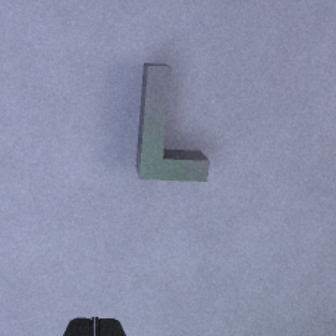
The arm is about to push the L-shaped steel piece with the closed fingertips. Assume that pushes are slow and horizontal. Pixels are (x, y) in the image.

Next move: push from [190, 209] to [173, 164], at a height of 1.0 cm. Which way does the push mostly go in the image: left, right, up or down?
up

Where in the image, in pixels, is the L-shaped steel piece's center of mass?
[161, 134]

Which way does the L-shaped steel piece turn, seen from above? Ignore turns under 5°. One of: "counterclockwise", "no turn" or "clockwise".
no turn
